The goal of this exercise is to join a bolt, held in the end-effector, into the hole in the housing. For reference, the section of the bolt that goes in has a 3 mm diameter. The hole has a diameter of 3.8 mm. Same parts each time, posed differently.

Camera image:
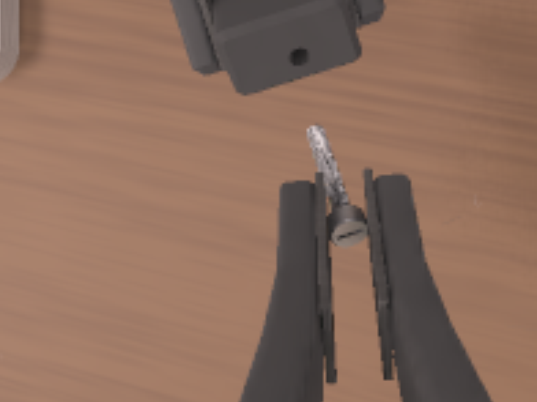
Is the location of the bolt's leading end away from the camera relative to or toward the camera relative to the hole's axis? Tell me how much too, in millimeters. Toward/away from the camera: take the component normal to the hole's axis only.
away, 1.3 mm
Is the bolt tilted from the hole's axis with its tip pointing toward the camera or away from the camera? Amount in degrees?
toward, 2 degrees
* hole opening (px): (299, 57)

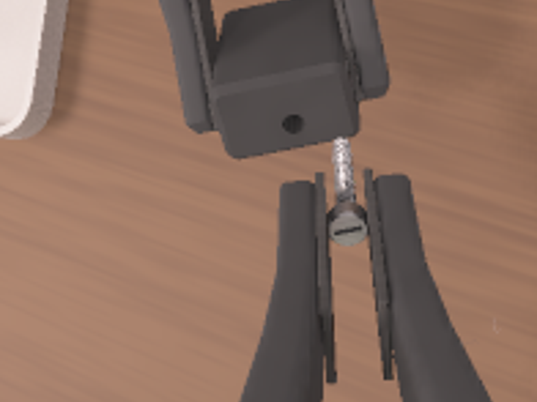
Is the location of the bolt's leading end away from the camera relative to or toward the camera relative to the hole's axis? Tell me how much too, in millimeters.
toward, 1.2 mm
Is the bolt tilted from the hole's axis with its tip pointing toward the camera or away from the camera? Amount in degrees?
away, 2 degrees
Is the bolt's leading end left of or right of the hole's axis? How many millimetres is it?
right, 7.8 mm
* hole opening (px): (293, 124)

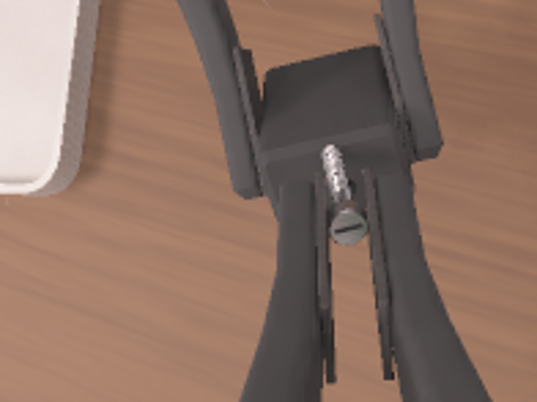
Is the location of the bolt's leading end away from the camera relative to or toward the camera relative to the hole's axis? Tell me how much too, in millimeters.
toward, 7.3 mm
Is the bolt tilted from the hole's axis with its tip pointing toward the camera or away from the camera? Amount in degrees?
away, 4 degrees
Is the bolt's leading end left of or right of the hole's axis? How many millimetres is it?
left, 2.1 mm
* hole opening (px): (346, 188)

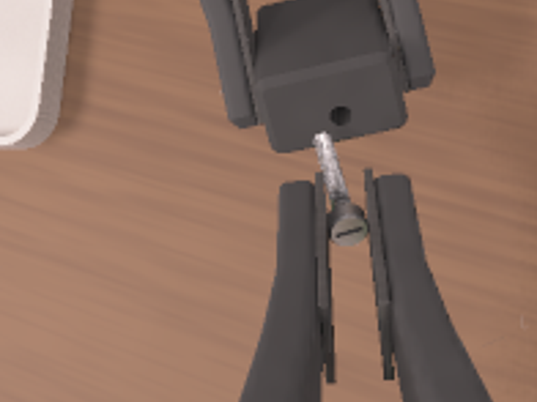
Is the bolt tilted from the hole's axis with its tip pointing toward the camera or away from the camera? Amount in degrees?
toward, 4 degrees
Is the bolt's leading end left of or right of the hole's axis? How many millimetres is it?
left, 3.5 mm
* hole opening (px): (341, 115)

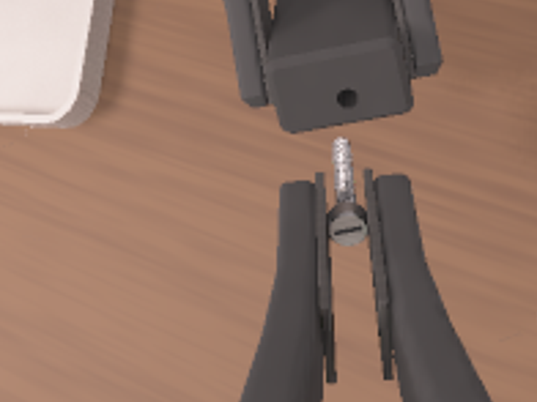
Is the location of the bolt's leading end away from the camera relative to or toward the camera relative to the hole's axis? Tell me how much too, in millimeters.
away, 1.5 mm
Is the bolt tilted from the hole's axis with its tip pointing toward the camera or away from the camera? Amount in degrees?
away, 1 degree
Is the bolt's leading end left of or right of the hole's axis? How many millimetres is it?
left, 1.2 mm
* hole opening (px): (347, 98)

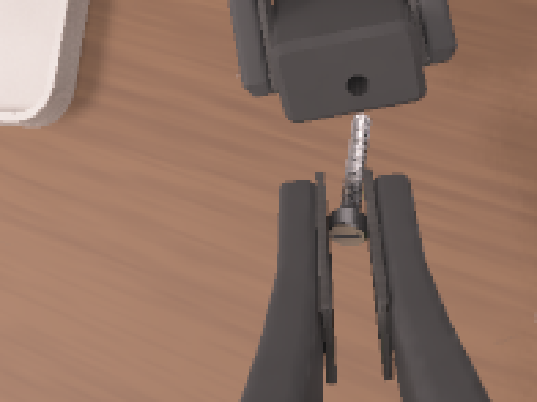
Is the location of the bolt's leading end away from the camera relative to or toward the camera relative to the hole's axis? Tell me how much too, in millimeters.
away, 2.8 mm
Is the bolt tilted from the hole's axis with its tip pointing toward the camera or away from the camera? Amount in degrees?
toward, 17 degrees
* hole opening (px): (358, 85)

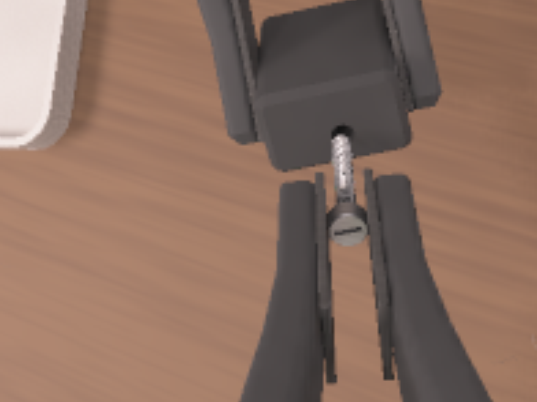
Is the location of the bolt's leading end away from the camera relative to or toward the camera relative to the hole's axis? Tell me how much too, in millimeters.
away, 0.1 mm
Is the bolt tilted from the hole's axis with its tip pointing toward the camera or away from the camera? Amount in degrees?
0 degrees
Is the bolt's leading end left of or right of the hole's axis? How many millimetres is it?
left, 0.4 mm
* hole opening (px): (343, 134)

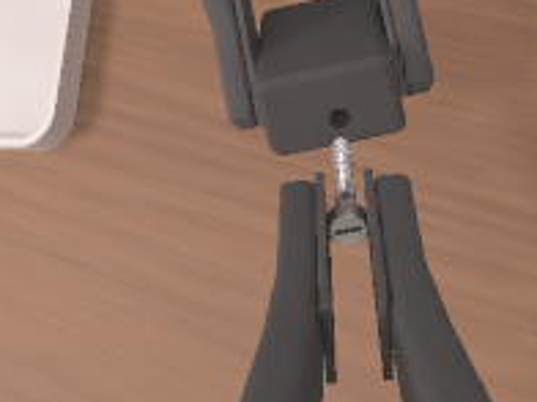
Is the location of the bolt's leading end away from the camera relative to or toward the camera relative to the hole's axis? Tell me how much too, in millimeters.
0.0 mm
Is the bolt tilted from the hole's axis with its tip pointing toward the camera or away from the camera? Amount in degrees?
0 degrees
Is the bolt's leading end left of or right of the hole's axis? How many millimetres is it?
0.0 mm
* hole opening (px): (339, 118)
